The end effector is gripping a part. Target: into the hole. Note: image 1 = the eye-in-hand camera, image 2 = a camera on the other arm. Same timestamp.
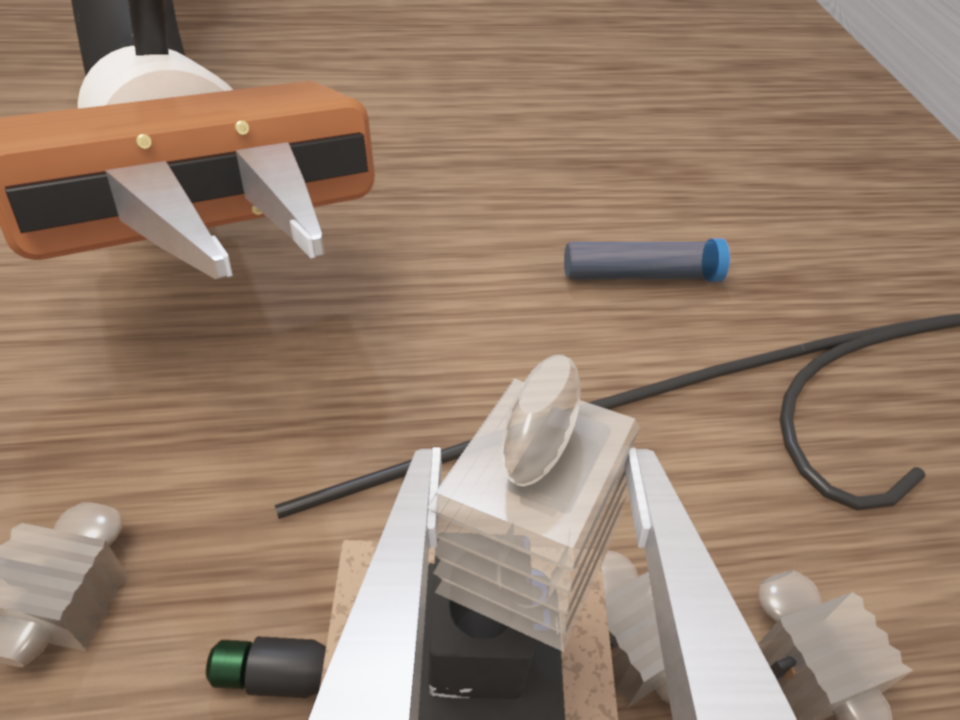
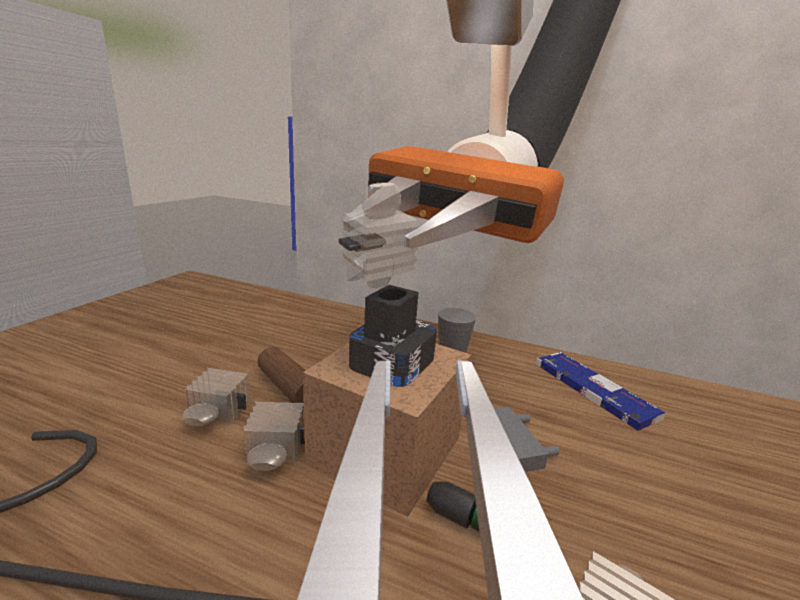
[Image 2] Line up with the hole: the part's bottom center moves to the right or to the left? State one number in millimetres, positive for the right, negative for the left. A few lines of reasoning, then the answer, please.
Bottom at (377, 284), hole at (392, 294)
Gap along the axis ≈ 3.8 mm
Pushed straight in, it lands at (377, 290)
Its miss has a component of 15.4 px to the left
Scale that way ≈ 1.73 px/mm
Offset = 15.4 / 1.73 = 8.9 mm
Final answer: +8.9
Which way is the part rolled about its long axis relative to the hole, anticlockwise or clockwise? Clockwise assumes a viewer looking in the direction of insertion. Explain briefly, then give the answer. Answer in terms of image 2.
Across its bottom, its midline runs from (368, 286) to (386, 282)
Matched to the hole, that would run from (372, 288) to (383, 280)
So it's rolled about 26° clockwise
Final answer: Clockwise
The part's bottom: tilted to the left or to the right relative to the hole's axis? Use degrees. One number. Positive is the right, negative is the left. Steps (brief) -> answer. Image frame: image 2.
Bottom at (377, 284)
50 mm back along its center line: (381, 199)
If it were straight, that would be at (381, 196)
The difference has a component of 0.1 px to the right
At about 1.9 px/mm, that's 0.1 / 1.9 = 0.1 mm
Its rear end leans asin(0.1 / 50) = 0° that way
Final answer: 0
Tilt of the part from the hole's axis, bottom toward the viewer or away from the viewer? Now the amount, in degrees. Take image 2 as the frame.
8° away
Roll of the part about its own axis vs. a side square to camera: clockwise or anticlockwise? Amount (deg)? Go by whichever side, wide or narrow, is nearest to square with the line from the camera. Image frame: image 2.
33° anticlockwise
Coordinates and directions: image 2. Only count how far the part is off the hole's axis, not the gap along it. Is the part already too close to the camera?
No
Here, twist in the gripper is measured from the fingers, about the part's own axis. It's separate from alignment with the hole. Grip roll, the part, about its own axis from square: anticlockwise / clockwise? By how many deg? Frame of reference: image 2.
26° clockwise
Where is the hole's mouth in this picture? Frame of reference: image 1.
(482, 591)
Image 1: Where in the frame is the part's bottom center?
(531, 583)
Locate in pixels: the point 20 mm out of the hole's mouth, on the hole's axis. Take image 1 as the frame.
(489, 545)
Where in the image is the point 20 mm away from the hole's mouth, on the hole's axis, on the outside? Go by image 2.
(394, 260)
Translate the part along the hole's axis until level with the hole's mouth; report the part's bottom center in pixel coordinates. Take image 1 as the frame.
(529, 590)
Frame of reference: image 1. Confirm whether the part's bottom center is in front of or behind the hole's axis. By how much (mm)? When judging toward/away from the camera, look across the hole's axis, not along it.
2.3 mm behind
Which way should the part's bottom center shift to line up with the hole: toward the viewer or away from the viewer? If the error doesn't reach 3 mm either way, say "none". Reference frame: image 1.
none
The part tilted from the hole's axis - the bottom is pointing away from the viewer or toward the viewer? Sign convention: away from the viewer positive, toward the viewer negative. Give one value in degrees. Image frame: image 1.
-6
